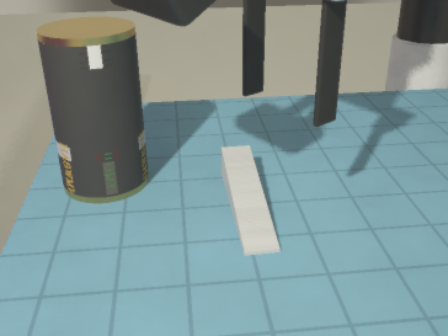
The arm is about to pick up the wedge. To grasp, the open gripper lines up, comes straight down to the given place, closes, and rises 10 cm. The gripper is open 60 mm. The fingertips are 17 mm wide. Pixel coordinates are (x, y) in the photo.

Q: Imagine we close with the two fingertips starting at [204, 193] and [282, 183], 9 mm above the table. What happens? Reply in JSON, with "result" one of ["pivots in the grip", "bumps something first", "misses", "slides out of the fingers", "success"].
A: {"result": "success"}
